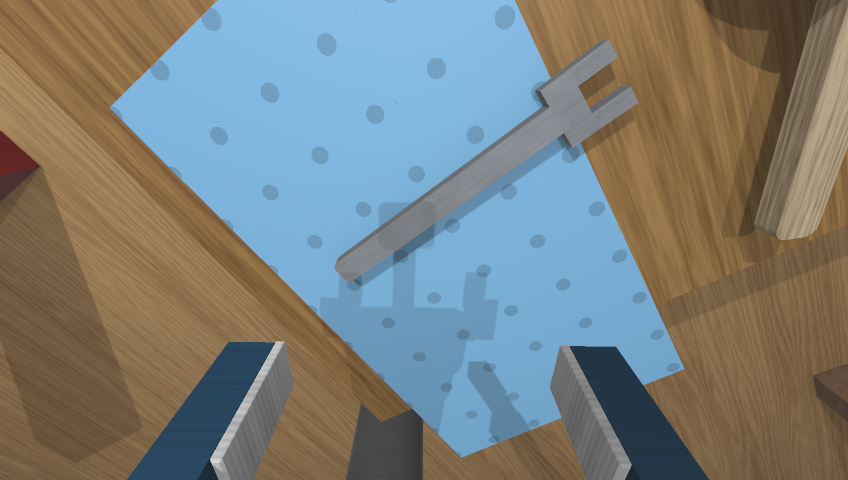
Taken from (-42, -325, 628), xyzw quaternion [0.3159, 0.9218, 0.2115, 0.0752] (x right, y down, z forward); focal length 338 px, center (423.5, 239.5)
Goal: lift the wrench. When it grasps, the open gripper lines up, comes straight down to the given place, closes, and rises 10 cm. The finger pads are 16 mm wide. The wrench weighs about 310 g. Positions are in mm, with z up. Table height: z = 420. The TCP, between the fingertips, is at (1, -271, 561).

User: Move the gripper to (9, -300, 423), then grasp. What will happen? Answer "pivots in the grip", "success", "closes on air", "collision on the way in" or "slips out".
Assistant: collision on the way in

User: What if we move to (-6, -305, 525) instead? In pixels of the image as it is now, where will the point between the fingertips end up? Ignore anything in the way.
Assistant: (375, 203)

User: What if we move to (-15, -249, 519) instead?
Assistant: (492, 295)

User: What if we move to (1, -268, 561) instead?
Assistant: (429, 371)

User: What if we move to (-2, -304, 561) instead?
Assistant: (345, 272)

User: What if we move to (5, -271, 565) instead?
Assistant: (410, 383)

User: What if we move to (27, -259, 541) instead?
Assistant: (385, 370)

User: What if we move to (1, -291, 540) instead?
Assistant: (382, 272)
